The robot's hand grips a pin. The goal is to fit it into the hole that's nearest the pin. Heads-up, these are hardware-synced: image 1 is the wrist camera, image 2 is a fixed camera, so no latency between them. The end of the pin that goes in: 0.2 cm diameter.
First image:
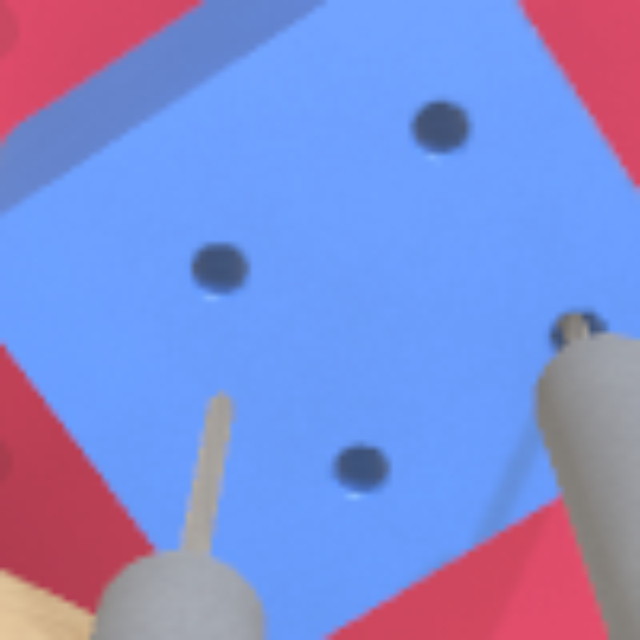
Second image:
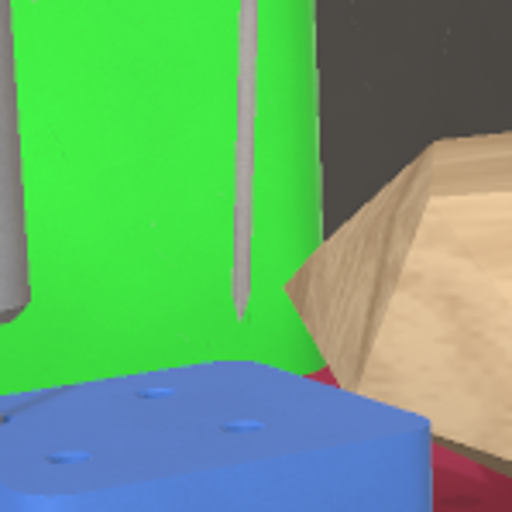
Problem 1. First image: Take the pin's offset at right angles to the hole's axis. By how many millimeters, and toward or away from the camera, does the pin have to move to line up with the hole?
6 mm toward the camera.

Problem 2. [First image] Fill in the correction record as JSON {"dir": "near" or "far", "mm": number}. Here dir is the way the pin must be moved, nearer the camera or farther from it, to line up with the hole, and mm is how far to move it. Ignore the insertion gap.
{"dir": "near", "mm": 6}

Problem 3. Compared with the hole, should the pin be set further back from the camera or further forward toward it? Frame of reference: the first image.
Further forward

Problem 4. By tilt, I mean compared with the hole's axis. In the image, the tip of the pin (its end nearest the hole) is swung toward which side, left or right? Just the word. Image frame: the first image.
right

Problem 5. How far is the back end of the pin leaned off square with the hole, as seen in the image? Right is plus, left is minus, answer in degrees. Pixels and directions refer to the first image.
-4°
